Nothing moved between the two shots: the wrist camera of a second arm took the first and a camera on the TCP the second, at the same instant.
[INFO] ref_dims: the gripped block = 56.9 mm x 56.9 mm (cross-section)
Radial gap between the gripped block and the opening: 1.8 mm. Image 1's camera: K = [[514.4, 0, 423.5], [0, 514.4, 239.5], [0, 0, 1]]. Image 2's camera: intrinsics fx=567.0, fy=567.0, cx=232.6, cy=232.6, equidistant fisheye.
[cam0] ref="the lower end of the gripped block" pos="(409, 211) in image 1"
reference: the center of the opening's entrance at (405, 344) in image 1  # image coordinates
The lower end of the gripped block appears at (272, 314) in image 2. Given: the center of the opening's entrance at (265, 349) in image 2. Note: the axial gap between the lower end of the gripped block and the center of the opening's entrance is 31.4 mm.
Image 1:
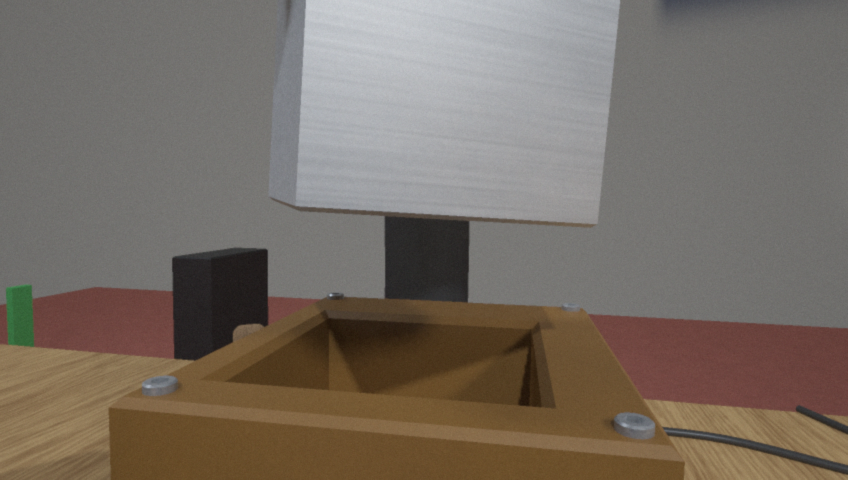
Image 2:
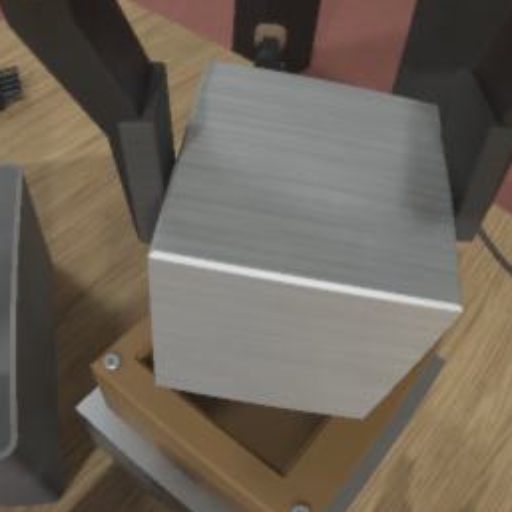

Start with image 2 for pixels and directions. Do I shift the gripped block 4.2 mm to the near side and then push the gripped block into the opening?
No. That move goes the wrong way. Swing the gripped block's top 3 degrees left, pivoting on its lower end. Roll it 31 degrees clockwise, as seen from its top. Shift the gripped block 4.2 mm to the far side. Then guide it straight in.
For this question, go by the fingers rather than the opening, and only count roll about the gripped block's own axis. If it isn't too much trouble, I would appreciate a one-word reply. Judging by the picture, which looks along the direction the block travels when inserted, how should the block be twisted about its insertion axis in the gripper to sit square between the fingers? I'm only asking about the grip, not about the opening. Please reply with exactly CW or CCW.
CCW
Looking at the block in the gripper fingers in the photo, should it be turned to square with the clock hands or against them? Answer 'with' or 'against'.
against
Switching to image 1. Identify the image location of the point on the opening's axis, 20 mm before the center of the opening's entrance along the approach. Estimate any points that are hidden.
(406, 260)
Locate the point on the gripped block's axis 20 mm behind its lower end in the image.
(415, 121)
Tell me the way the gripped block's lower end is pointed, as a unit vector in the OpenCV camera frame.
[-0.07, 0.99, 0.08]
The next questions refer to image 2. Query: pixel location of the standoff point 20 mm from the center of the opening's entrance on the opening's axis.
(272, 321)
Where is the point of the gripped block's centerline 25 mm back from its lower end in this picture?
(287, 268)
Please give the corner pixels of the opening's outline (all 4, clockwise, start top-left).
(140, 356), (251, 249), (383, 339), (282, 470)
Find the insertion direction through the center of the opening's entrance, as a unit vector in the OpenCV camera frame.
[-0.05, 0.62, 0.78]
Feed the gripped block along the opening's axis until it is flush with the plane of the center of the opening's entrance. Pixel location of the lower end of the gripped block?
(262, 360)
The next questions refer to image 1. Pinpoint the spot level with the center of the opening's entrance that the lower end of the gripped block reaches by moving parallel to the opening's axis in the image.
(407, 349)
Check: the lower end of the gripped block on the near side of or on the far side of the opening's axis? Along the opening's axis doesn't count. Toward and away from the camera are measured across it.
near side
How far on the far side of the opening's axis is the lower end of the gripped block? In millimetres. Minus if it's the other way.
-4.2
